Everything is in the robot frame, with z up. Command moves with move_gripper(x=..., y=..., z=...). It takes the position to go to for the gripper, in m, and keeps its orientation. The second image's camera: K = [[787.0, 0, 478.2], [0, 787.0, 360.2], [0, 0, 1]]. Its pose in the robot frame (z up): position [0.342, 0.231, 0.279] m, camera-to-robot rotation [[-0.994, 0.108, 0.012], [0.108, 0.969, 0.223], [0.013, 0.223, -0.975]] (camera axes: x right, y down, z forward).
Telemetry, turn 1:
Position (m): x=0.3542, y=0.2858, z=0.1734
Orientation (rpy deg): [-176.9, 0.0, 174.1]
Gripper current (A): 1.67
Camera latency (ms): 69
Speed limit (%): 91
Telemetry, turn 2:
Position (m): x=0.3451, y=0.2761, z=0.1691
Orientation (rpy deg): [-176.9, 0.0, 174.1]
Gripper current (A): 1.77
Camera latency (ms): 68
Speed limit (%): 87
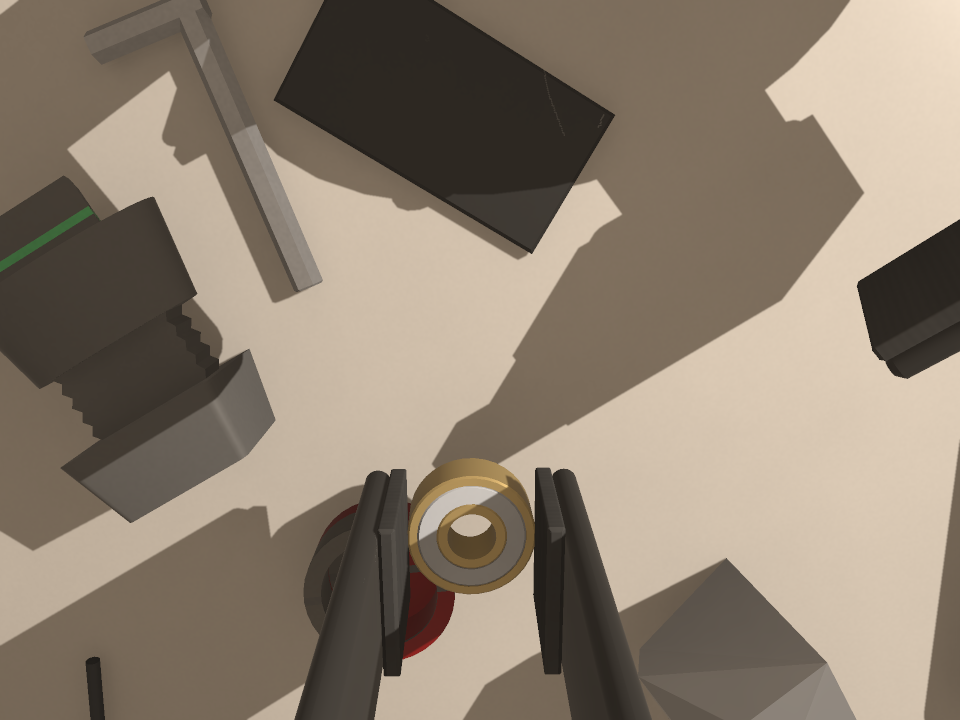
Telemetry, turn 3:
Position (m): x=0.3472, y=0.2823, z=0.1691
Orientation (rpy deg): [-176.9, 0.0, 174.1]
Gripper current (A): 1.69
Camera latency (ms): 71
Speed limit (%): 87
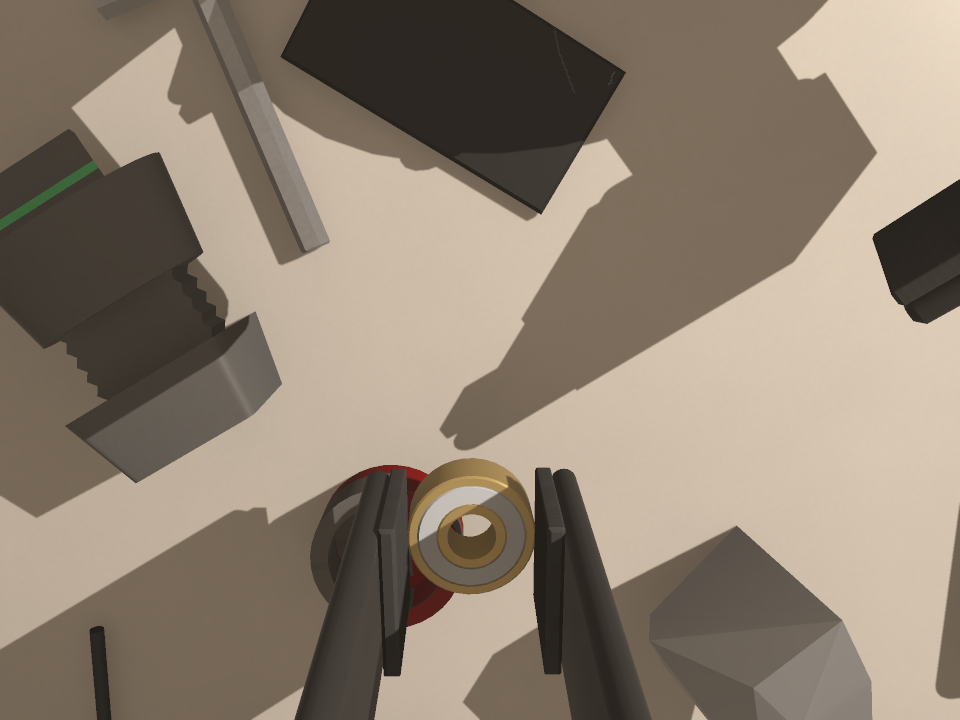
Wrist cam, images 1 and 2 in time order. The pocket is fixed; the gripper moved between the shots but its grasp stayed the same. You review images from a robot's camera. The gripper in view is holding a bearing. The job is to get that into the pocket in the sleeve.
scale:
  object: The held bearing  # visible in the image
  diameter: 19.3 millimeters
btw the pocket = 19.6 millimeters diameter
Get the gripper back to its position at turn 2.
move_gripper(x=0.3451, y=0.2761, z=0.1691)
